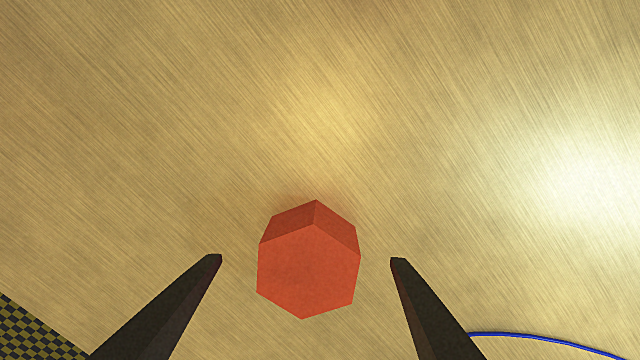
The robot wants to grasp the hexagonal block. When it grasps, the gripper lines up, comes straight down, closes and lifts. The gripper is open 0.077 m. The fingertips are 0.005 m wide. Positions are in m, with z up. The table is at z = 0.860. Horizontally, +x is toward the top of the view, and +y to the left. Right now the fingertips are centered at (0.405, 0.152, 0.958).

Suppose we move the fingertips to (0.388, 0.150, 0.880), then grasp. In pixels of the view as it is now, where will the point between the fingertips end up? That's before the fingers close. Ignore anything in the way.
(316, 215)

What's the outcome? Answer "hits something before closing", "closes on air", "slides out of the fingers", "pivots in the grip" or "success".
slides out of the fingers

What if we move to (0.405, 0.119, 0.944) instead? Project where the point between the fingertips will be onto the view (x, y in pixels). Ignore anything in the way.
(371, 243)

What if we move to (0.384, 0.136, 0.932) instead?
(336, 263)

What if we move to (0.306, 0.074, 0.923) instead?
(423, 352)

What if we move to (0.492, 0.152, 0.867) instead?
(314, 70)
